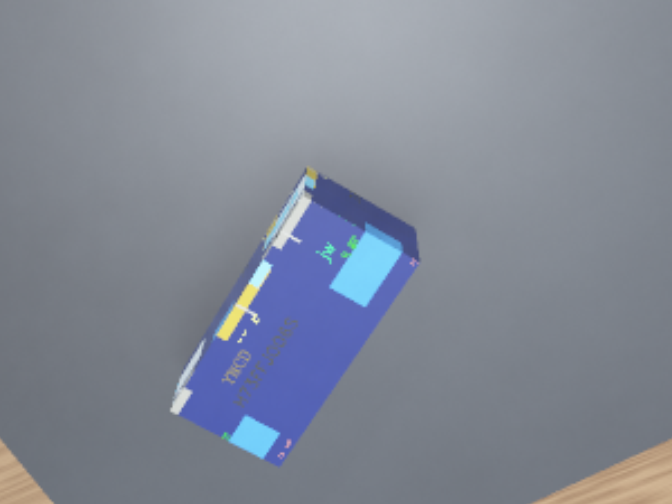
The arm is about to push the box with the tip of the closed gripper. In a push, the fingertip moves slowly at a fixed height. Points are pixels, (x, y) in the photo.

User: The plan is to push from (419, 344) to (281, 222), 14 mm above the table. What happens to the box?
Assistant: It slides, and turns counterclockwise by about 50° (seen from above).
